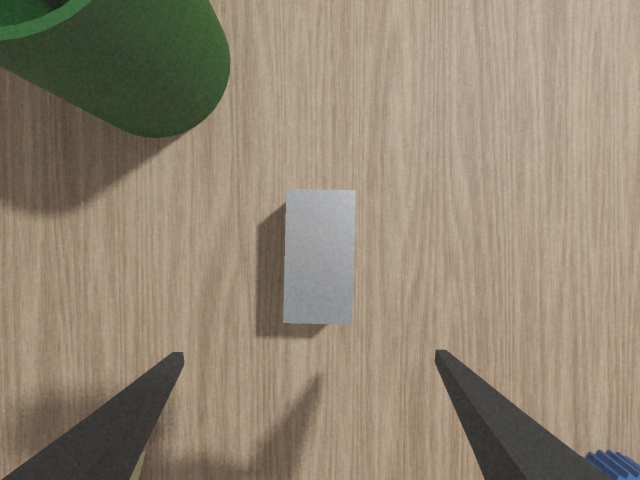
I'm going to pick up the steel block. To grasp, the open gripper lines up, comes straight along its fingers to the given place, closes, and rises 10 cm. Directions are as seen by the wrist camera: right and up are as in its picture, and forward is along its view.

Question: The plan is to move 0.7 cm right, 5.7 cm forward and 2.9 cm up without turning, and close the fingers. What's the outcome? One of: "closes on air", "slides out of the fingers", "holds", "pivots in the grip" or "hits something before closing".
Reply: holds

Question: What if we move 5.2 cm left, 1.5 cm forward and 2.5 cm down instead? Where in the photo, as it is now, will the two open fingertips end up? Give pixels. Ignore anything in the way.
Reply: [56, 414] and [280, 412]

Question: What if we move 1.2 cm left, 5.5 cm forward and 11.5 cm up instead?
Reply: [202, 76] and [374, 75]

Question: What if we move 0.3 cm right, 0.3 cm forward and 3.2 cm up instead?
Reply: [196, 256] and [441, 254]

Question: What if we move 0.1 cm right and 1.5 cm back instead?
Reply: [168, 375] and [455, 372]

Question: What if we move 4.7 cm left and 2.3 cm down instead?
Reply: [37, 429] and [289, 427]

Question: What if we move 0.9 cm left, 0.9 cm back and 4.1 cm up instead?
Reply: [141, 228] and [412, 226]

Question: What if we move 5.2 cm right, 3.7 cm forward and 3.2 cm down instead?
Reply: [338, 406] and [530, 404]
